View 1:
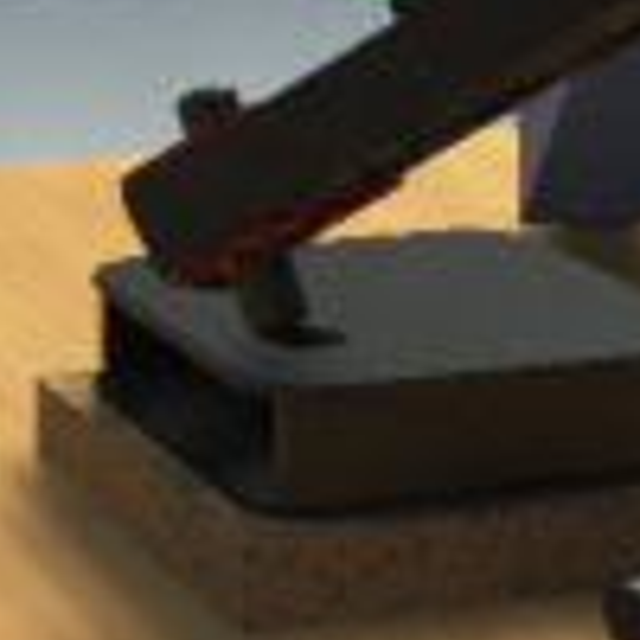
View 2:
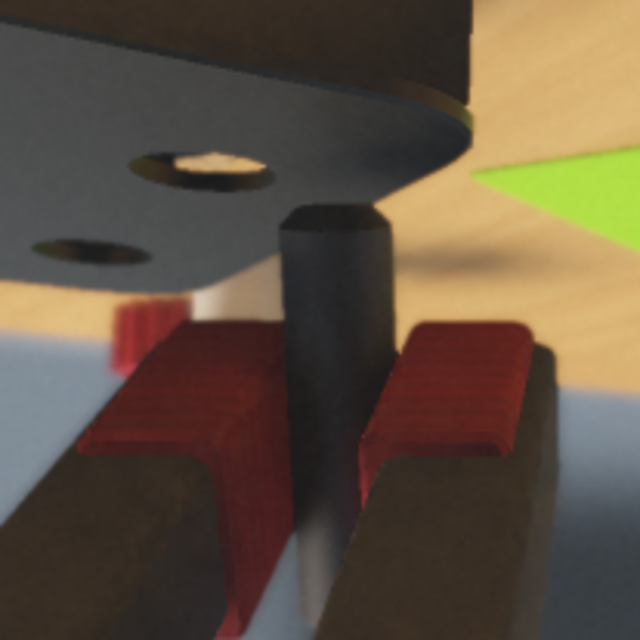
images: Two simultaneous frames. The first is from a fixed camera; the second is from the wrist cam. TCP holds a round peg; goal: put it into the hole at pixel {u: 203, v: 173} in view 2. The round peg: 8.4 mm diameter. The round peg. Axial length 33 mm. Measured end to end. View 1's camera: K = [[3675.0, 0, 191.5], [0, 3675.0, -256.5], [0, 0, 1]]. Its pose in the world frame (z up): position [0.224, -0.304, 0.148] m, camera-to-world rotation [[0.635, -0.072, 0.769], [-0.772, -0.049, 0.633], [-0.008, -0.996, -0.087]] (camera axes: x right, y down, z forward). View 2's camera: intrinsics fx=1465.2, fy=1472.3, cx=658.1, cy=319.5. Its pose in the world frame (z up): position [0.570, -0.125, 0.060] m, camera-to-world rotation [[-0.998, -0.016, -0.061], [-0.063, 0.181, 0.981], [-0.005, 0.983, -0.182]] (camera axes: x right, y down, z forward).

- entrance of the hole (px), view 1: (306, 337)
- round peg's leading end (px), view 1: (281, 331)
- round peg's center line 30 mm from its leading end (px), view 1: (208, 107)
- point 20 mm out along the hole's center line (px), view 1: (305, 187)
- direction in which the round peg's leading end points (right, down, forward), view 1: [0.31, 0.94, -0.13]
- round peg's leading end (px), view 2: (334, 207)
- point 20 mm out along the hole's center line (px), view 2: (187, 433)
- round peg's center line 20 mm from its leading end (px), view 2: (347, 468)
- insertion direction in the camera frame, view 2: [0.00, -0.98, 0.18]
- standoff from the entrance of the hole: 3.6 mm
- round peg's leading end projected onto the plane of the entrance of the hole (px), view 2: (337, 159)
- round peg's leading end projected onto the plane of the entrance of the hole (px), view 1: (282, 359)

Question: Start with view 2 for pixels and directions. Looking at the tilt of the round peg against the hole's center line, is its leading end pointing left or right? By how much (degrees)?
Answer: left, 6 degrees

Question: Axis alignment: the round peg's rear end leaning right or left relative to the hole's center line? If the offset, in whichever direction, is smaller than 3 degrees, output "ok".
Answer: right

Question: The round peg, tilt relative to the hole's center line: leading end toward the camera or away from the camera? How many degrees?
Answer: toward, 21 degrees

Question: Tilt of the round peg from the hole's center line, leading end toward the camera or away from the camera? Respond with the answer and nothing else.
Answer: toward

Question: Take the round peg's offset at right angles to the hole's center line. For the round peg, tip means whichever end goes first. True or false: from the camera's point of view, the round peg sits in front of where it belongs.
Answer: True

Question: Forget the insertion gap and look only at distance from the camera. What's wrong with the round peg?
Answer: Too close to the camera.
